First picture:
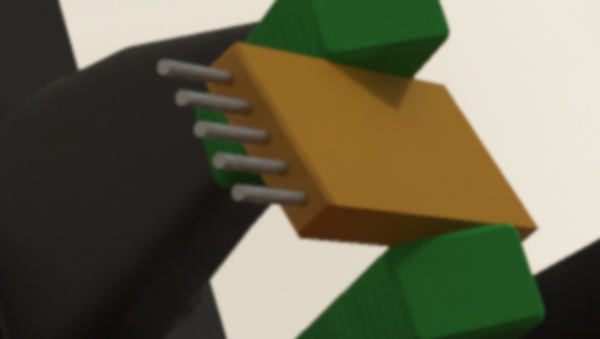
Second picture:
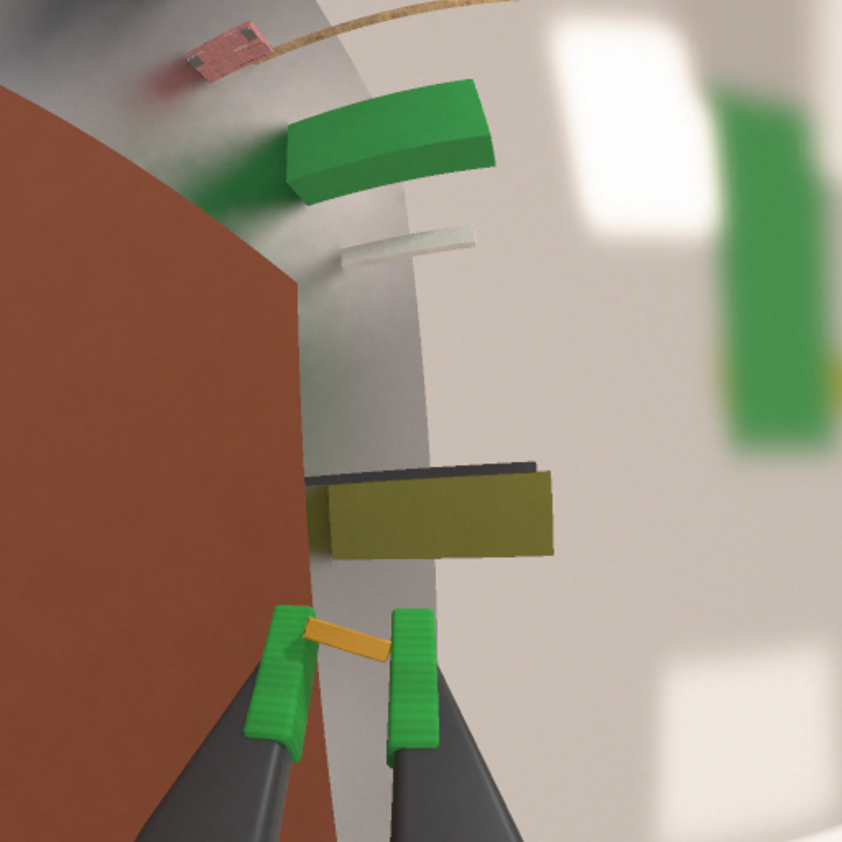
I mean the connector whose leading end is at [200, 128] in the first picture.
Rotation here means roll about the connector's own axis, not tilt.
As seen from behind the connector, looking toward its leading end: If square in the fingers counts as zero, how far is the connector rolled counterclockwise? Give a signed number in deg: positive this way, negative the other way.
-15
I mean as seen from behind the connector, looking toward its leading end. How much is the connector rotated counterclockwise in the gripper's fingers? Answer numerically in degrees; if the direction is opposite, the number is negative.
-15
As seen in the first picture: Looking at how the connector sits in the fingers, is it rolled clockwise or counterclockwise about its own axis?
Counterclockwise
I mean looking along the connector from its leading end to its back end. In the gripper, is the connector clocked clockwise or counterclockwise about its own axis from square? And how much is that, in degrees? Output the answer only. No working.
Counterclockwise, 15°
